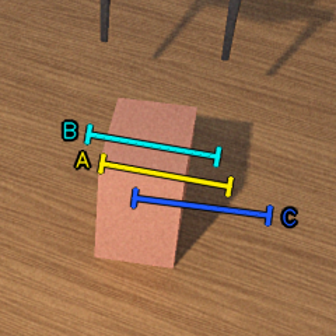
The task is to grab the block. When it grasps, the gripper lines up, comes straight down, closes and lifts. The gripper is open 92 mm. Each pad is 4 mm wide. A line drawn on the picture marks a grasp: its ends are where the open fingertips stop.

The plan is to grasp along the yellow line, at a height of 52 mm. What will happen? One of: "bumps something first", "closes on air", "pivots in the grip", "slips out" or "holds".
holds
